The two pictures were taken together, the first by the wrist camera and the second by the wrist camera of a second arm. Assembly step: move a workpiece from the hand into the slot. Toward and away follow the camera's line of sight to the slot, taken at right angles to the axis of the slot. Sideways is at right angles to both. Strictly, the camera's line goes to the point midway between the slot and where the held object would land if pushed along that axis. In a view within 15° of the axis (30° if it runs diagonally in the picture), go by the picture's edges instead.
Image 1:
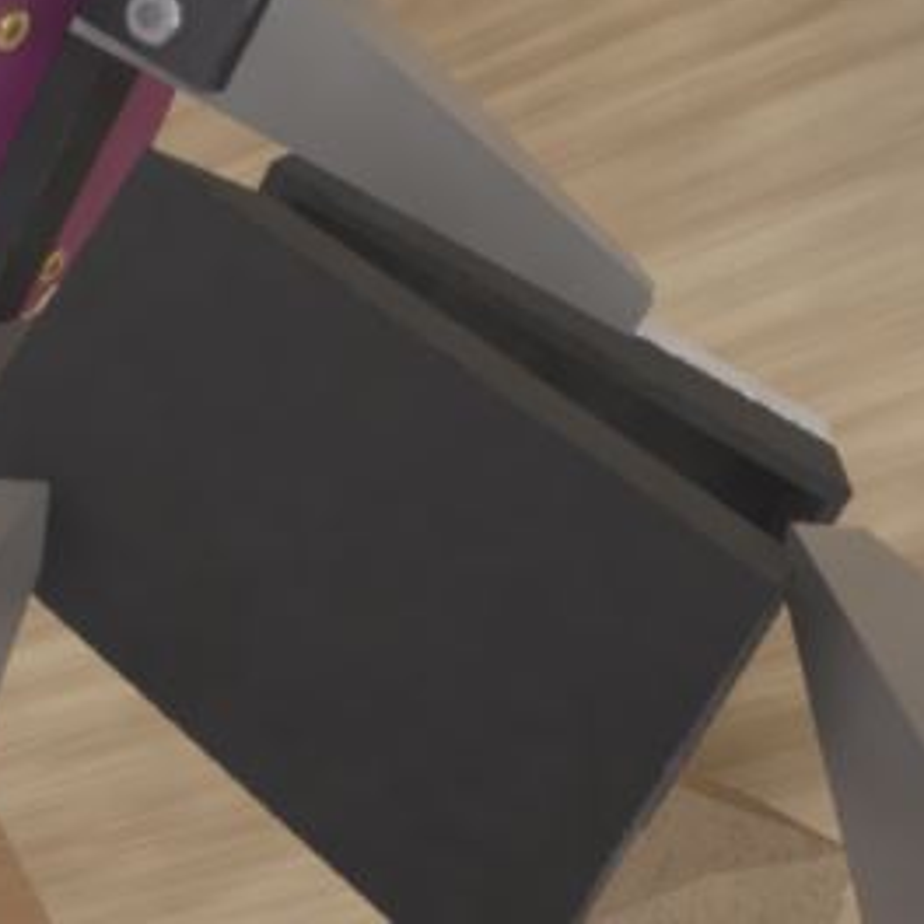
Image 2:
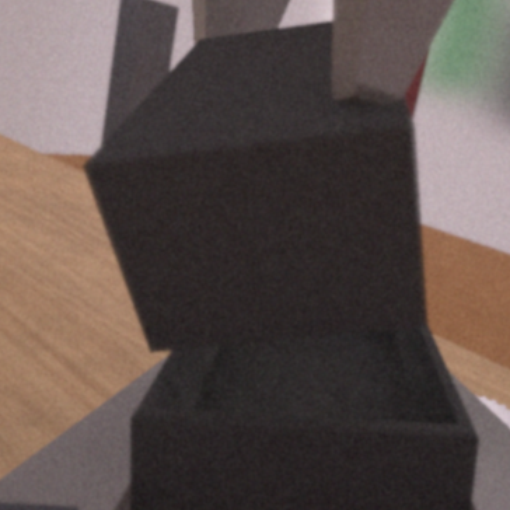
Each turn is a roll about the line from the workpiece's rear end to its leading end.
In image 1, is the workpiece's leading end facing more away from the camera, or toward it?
away
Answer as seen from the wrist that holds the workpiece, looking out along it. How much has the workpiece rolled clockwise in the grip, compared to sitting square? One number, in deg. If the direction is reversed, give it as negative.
+31
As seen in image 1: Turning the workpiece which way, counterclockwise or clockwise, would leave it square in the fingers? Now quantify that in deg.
counterclockwise, 31°
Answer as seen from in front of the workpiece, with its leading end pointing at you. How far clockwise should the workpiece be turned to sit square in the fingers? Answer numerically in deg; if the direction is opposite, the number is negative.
+31
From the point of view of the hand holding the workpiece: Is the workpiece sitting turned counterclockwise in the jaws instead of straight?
no
